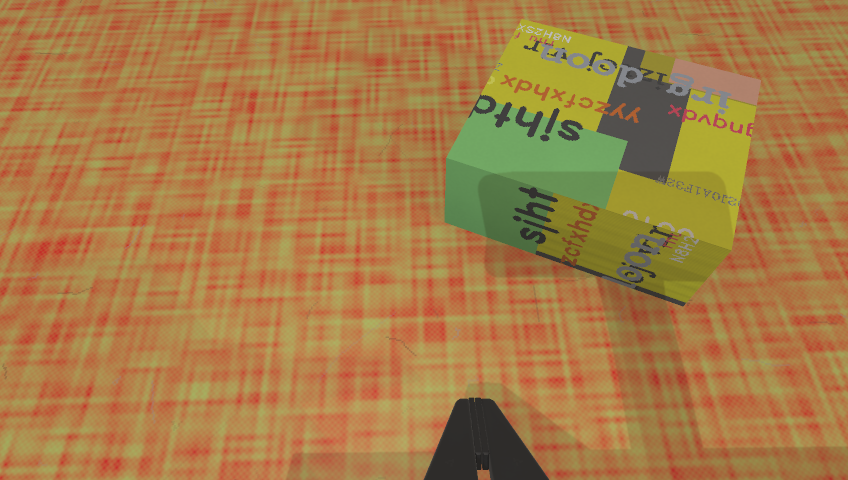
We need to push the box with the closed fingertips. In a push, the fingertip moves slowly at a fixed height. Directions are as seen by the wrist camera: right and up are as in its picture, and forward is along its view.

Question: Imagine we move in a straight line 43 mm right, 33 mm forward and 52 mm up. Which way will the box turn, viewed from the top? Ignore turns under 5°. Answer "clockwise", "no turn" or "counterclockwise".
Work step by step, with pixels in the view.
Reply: The push goes from [474, 404] to [616, 185].
In the view, it goes mostly up.
The center of mass is at [597, 153]. Projected to the push's height, it's at [594, 162].
The push's line passes right of the center of mass.
Pushing up, right of the center of mass, turns it counterclockwise.
Answer: counterclockwise

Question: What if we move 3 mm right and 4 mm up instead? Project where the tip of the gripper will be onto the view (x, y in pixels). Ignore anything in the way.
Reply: [486, 388]

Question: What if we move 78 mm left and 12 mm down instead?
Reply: [128, 459]

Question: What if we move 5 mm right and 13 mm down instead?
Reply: [497, 462]

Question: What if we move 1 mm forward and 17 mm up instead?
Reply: [476, 327]
